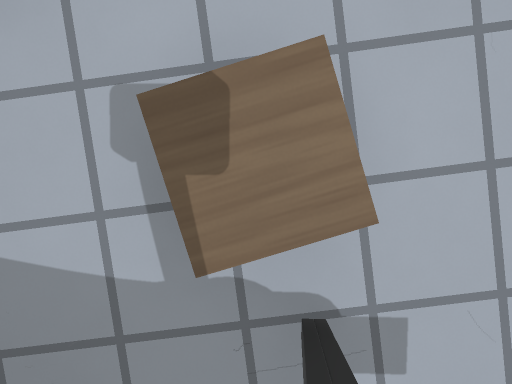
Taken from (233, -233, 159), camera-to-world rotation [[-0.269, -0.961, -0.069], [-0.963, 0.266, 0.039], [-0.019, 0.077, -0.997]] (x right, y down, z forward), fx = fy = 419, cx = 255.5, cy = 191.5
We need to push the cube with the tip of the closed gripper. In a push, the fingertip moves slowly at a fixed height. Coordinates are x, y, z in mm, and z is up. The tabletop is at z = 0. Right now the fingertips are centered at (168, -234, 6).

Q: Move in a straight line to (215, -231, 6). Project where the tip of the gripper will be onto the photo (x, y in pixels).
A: (274, 207)

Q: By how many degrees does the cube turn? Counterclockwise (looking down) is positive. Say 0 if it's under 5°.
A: 0

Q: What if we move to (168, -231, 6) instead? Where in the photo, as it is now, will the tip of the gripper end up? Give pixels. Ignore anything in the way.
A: (306, 328)
